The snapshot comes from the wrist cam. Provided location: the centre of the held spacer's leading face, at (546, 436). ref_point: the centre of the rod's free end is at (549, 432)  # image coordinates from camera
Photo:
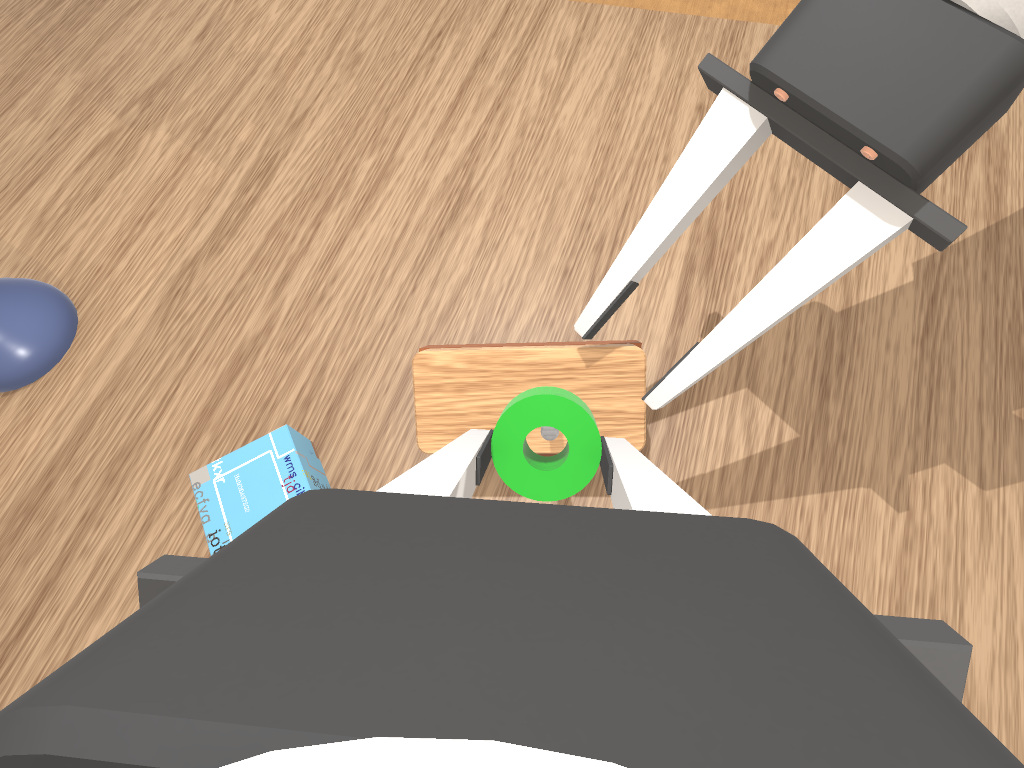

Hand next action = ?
It's lined up and straight, so guide it straight on.
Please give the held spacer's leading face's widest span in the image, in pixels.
101 px
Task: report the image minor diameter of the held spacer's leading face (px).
98 px
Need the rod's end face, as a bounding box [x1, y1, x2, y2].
[543, 426, 556, 438]
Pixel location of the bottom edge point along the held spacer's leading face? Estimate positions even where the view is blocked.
(546, 484)
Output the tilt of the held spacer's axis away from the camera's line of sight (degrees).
14 degrees
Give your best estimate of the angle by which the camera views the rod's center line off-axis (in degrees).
14 degrees
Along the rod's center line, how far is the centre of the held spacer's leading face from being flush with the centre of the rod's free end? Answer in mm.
Hard to tell from nearly end-on: roughly 0 to 8 mm. A look from the side would help.
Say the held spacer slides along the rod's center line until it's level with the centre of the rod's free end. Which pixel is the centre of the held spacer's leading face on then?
(547, 432)
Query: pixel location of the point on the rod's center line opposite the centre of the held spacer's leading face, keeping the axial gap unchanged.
(549, 436)
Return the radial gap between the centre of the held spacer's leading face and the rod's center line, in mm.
1 mm
